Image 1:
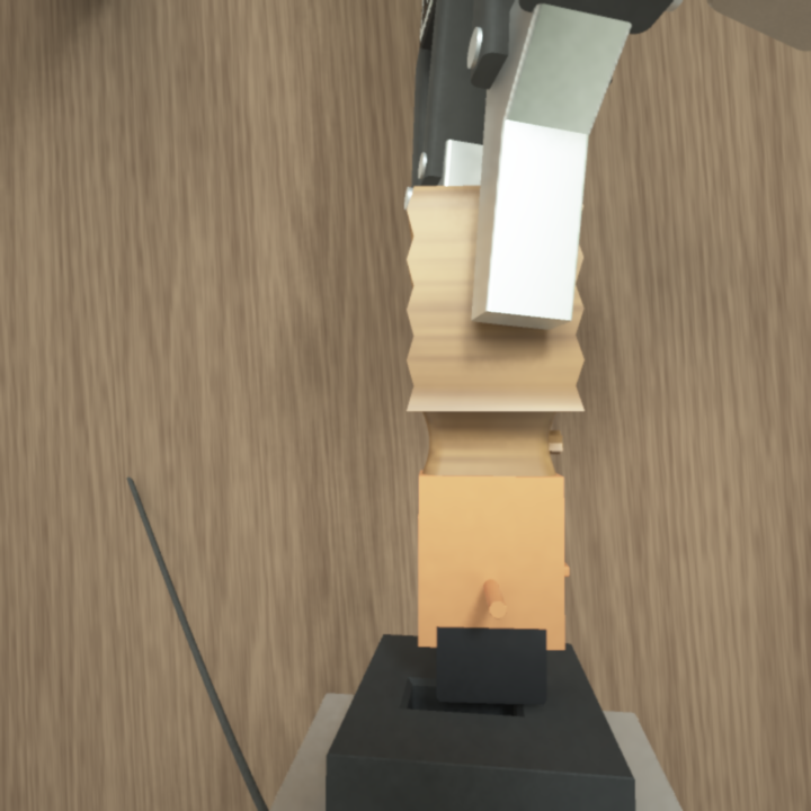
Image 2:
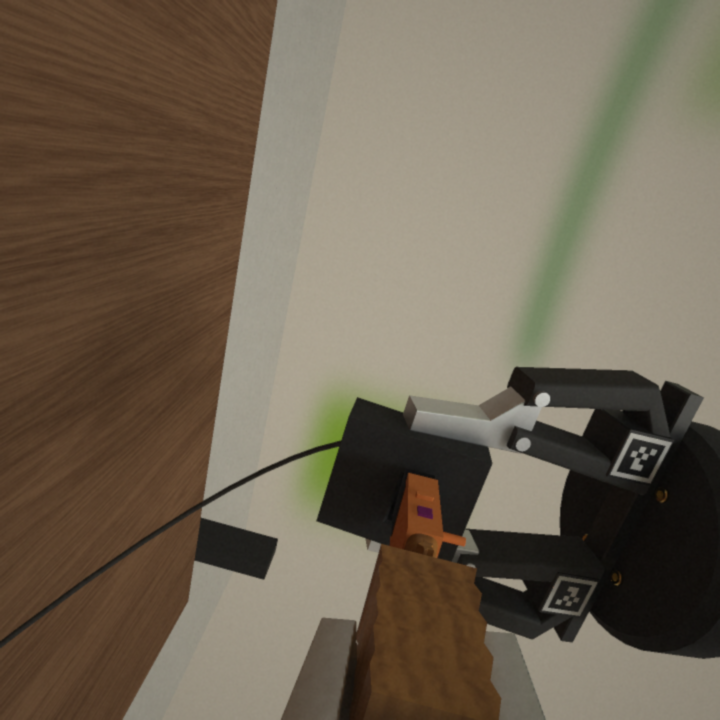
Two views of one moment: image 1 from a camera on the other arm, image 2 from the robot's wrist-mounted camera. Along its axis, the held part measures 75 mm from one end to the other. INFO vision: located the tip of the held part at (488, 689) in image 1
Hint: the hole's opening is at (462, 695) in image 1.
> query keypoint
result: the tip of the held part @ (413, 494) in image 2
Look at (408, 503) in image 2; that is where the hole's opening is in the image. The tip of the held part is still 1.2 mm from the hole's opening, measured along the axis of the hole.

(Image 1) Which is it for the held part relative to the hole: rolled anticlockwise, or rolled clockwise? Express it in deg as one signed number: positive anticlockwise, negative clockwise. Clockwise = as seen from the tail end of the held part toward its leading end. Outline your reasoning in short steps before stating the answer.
Across its leading end, its midline runs from (439, 687) to (538, 690)
Matched to the hole, that would run from (439, 686) to (539, 692)
So it's rolled about 4° anticlockwise
Answer: +4

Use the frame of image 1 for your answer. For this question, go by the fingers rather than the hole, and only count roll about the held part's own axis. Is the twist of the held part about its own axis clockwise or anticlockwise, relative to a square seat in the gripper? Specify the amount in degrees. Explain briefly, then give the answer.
Across its leading end, its midline runs from (439, 687) to (538, 690)
Square in the fingers, that would run from (440, 693) to (535, 684)
So it's rolled about 13° clockwise
Answer: 13° clockwise

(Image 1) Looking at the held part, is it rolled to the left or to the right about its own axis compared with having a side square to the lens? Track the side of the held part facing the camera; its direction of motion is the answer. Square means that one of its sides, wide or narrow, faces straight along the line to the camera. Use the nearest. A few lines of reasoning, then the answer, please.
Across its leading end, its midline runs from (439, 687) to (538, 690)
Square to the camera, that would run from (439, 685) to (539, 692)
So it's rolled about 5° to the right
Answer: Right

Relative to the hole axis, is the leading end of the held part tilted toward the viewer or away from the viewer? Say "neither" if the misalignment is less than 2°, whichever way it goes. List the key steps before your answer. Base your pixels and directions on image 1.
If it were straight, the held part would be seen about 67° from end-on
It's seen about 64° from end-on
Its tail end leans 67 - 64 = 3° toward the viewer, so its leading end points away from the viewer
Answer: Away

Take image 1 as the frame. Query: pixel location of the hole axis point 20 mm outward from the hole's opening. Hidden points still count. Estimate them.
(462, 564)

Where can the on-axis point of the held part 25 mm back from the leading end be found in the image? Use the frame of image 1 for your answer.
(488, 526)

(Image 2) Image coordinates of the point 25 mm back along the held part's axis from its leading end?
(413, 549)

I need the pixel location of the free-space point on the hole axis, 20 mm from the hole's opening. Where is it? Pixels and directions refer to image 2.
(405, 545)

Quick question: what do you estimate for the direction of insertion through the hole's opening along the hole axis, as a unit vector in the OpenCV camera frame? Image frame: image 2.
[0.14, -0.25, 0.96]

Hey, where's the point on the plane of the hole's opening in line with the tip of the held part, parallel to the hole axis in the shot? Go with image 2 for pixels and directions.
(413, 492)

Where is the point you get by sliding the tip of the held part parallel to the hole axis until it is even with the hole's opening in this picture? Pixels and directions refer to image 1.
(488, 697)
